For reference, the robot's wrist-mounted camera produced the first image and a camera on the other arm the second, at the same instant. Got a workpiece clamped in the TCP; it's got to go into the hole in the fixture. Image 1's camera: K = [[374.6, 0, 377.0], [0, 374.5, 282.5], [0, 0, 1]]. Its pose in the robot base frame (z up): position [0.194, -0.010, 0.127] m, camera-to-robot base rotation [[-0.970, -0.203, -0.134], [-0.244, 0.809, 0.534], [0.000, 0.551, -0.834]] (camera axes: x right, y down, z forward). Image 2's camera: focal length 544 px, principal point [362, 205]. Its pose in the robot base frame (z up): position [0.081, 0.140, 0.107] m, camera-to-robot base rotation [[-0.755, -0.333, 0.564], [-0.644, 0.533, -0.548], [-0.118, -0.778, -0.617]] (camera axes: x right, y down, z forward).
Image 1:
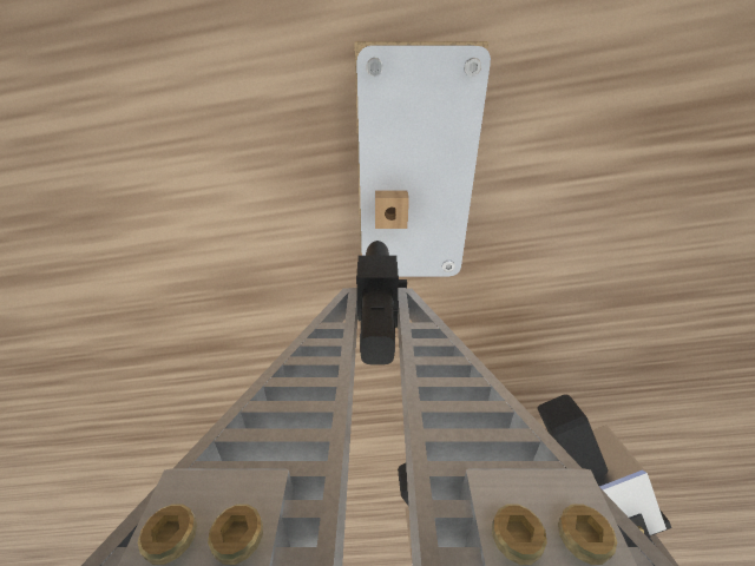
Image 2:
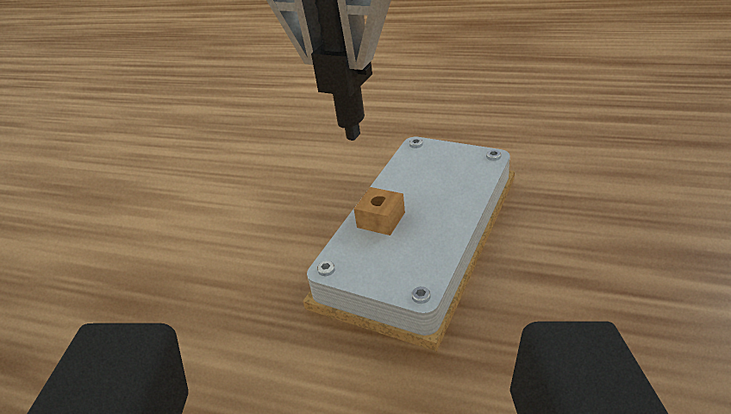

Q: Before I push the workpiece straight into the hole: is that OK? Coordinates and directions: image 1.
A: Not yet. Move the workpiece 0.52 cm to the right and 0.06 cm nearer to the camera. Then guide it straight in.

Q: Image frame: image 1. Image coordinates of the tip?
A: [377, 246]

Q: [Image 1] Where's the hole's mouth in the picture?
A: [391, 213]

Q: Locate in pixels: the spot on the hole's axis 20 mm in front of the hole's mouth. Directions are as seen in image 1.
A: [393, 238]

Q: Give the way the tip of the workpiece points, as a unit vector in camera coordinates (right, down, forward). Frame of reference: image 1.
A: [0.00, -0.55, 0.83]

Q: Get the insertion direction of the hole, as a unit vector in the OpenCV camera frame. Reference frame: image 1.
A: [0.00, -0.55, 0.83]

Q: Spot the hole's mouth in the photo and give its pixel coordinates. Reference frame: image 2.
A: [378, 201]

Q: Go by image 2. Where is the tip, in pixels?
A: [353, 136]

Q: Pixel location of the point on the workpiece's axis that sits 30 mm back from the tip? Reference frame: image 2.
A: [339, 37]

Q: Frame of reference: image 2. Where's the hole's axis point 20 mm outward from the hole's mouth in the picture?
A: [372, 148]

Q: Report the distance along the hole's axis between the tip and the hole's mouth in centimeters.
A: 2.37 cm

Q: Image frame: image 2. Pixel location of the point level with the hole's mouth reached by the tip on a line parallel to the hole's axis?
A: [363, 199]

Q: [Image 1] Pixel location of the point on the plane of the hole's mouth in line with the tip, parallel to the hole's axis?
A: [377, 216]
